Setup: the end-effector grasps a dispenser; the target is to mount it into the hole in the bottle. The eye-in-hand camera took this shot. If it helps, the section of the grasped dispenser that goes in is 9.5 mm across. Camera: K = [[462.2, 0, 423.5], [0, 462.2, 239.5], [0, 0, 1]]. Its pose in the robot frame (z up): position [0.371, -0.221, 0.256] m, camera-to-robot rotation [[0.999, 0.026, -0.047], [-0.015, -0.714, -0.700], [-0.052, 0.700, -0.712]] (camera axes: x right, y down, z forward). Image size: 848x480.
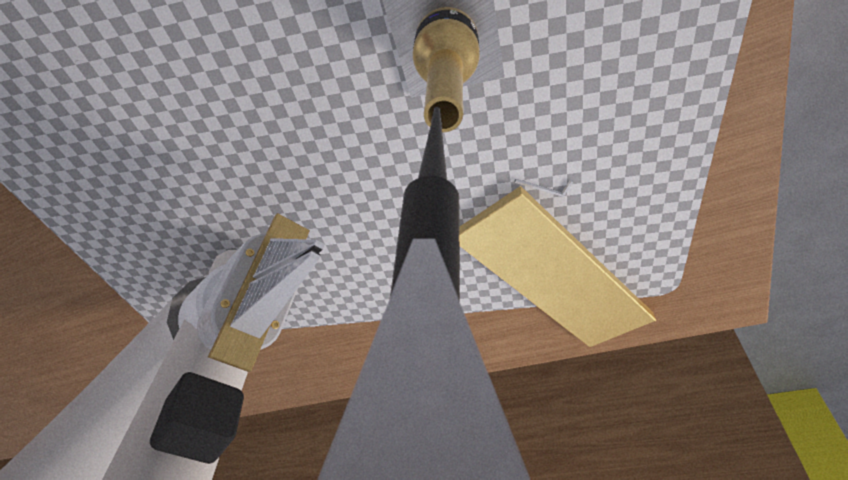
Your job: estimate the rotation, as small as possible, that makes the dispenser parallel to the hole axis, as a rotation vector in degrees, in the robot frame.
[0, 0, 0]

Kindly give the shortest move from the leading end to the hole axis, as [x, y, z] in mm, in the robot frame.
[1.8, -19.5, 0.0]

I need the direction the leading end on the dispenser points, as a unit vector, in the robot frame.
[0.00, 0.00, -1.00]

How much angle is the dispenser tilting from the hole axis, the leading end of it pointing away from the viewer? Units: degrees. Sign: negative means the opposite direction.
0

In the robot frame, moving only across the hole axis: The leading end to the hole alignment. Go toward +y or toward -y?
-y

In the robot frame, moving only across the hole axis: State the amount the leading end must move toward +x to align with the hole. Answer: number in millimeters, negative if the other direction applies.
1.8

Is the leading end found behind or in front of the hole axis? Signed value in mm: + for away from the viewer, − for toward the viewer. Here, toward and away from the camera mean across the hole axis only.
-19.4

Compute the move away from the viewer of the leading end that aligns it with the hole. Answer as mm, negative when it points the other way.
19.4

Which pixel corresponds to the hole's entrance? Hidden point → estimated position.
x=443, y=115

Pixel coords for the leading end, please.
x=437, y=109

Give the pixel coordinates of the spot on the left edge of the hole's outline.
x=427, y=114

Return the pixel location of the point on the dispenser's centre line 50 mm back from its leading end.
x=430, y=204

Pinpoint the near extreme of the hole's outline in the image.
x=444, y=100

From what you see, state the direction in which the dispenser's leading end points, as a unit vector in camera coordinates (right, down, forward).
[0.05, -0.70, 0.72]

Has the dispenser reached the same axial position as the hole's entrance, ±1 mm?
no

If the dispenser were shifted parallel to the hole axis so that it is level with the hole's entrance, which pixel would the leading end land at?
x=439, y=69

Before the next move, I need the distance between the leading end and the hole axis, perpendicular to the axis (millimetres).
19.6 mm
